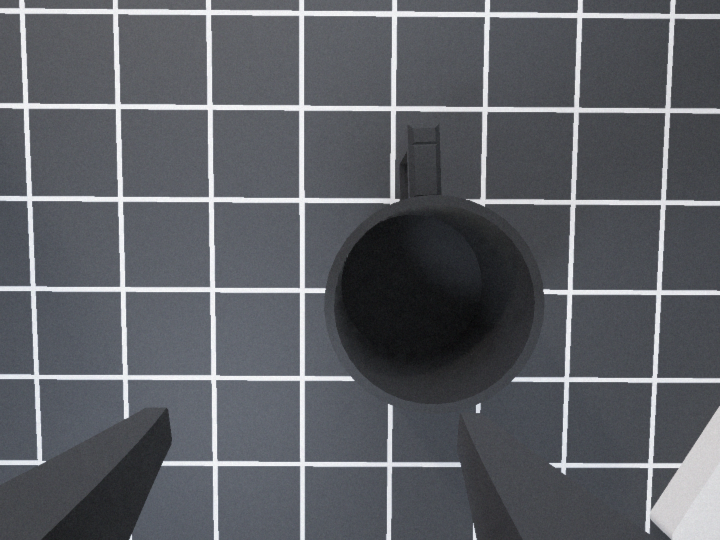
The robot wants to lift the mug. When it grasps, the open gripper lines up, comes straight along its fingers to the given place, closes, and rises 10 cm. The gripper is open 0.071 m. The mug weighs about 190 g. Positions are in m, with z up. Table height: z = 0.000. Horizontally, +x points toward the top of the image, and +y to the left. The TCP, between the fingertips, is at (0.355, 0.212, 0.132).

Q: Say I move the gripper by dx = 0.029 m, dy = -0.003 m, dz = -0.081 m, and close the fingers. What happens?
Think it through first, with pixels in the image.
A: Open fingertips: (251, 279) and (425, 282)
Their height above the table: 0.051 m
Way in: clear.
The fingers overlap it by 0.029 m from their tips.
Width at the pads: 0.005 m
Once gripped, the pads press on it about 10° from head-on.
Weight: about 190 g
Center of mass: (418, 278)
The pads can hold that.
Answer: It's held firmly, and lifts cleanly.

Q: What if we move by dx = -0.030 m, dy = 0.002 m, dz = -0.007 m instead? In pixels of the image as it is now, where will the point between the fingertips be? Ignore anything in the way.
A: (308, 525)

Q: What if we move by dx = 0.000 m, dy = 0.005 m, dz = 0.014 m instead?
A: (287, 451)

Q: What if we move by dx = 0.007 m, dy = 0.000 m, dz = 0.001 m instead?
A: (313, 399)

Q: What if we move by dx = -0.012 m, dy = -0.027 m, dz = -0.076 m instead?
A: (398, 382)
